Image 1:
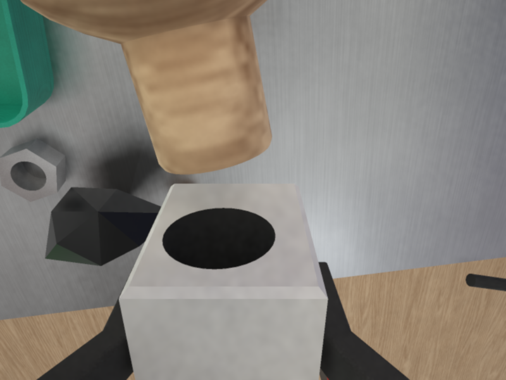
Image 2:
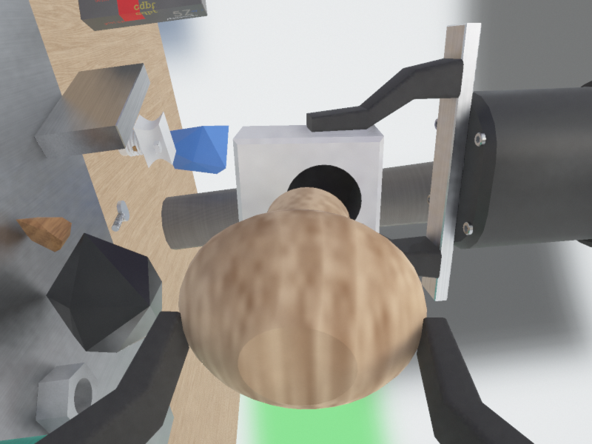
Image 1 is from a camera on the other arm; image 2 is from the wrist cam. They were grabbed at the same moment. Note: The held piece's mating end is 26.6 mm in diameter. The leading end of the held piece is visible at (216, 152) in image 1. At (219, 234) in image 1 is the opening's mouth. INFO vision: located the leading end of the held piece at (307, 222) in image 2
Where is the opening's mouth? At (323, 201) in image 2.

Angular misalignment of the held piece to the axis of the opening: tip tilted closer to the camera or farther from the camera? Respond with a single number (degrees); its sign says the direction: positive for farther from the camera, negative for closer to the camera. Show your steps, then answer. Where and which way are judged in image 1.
If it were straight, the held piece would be seen about 70° from end-on
It's seen about 74° from end-on
Its back end leans 74 - 70 = 4° farther from the camera, so its tip points closer to the camera
=> -4
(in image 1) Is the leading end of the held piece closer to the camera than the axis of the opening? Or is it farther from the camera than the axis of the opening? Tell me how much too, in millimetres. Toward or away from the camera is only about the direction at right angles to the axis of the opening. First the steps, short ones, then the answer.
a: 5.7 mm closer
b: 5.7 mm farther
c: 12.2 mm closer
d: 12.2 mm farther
Image 1: tip at (216, 152), opening at (219, 234)
Image 2: tip at (307, 222), opening at (323, 201)
Let g be the gap along the axis, d the offset away from image 1's camera, and s the offset to the right in image 1
s ≈ 0.2 mm
In image 1 it looks 18.8 mm out along the axis: 0.85 g + 0.53 d = 18.8
In image 2 it looks -5.7 mm across the axis (right is positive): -1.0 d + 0.01 s = -5.7
Solving: g = 18.6 mm, d = 5.7 mm
=> b
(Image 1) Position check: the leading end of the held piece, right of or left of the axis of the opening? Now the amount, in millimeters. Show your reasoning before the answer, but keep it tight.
Tip at (216, 152), opening at (219, 234)
Gap along the axis ≈ 18.7 mm
Pushed straight in, it lands at (219, 222)
Its miss has a component of 1.0 px right
Scale that way ≈ 4.07 px/mm
Offset = 1.0 / 4.07 = 0.2 mm
=> 0.2 mm right
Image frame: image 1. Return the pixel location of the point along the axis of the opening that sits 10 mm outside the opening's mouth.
(217, 197)
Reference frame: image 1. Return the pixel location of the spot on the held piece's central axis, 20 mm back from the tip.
(194, 63)
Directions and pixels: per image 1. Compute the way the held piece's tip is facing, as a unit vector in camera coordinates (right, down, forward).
[0.20, 0.90, 0.39]
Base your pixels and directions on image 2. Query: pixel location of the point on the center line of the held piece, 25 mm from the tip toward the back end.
(304, 273)
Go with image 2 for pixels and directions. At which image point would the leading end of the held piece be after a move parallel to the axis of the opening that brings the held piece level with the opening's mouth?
(307, 202)
